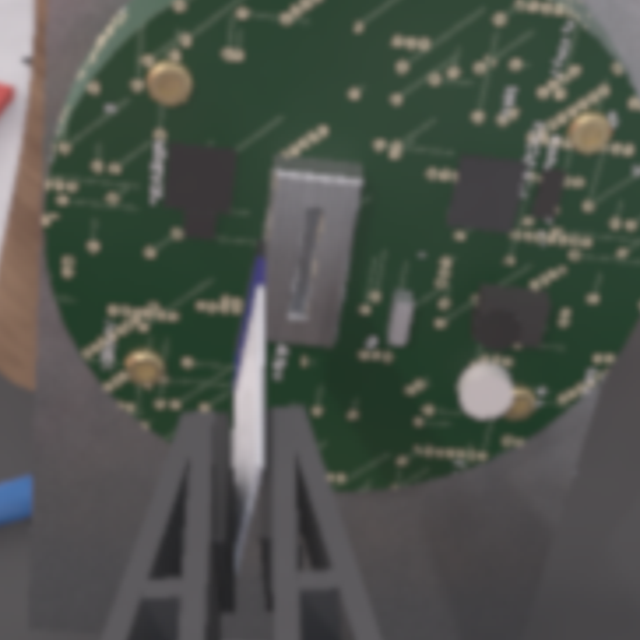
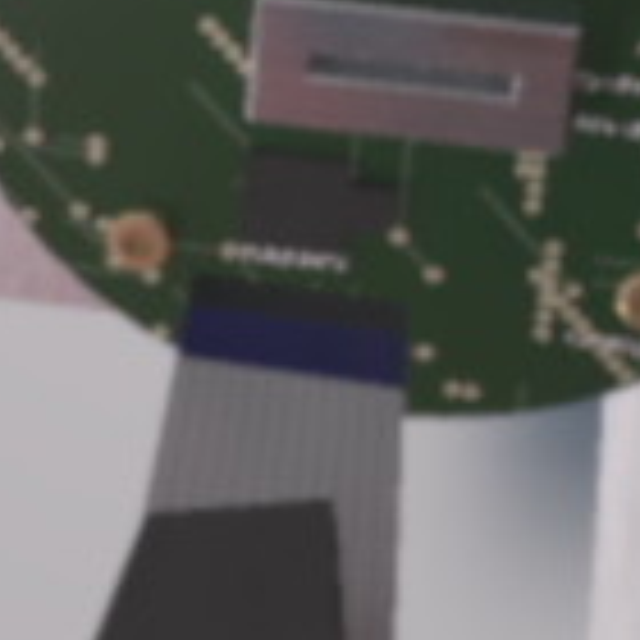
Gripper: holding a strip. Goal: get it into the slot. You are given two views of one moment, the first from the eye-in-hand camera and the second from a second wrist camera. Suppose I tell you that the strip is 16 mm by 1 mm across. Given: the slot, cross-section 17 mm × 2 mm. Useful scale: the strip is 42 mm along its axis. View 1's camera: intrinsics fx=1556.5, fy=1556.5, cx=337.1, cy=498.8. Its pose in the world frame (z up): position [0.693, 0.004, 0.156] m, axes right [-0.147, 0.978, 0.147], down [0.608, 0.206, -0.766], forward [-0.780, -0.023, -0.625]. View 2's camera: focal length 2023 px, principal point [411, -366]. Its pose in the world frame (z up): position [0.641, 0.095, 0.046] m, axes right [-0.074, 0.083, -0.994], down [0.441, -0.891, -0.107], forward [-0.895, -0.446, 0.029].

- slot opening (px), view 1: [306, 264]
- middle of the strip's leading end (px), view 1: [250, 294]
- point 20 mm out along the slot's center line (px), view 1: [311, 346]
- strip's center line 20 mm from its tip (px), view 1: [248, 393]
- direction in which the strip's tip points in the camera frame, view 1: [-0.03, -0.66, 0.75]
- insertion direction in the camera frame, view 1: [-0.05, -0.64, 0.77]
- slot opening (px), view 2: [411, 77]
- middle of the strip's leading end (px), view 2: [300, 292]
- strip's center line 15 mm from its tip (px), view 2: [284, 424]
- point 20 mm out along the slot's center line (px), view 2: [395, 206]
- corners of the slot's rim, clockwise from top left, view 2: [309, 54], [515, 78], [512, 99], [307, 76]
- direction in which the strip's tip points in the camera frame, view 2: [0.02, -0.27, 0.96]
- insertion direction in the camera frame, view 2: [0.06, -0.26, 0.96]
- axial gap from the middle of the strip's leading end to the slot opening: 19.3 mm
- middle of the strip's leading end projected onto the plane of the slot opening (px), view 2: [325, 160]
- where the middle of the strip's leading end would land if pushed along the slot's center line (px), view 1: [249, 216]

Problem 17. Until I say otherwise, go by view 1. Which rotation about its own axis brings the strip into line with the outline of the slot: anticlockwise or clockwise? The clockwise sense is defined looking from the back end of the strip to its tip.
anticlockwise

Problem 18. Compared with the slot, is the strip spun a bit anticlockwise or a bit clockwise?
clockwise

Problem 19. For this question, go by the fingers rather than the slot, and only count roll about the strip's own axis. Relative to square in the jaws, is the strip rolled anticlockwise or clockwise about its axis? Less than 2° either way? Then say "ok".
clockwise

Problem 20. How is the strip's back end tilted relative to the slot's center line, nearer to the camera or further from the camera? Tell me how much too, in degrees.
further, 2°

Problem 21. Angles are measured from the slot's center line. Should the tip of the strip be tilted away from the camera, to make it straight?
Yes

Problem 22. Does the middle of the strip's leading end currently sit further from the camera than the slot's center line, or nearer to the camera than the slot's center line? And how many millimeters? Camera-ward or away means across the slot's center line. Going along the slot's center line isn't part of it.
nearer, 7.6 mm

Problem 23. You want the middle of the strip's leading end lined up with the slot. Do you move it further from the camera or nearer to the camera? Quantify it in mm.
further, 7.6 mm
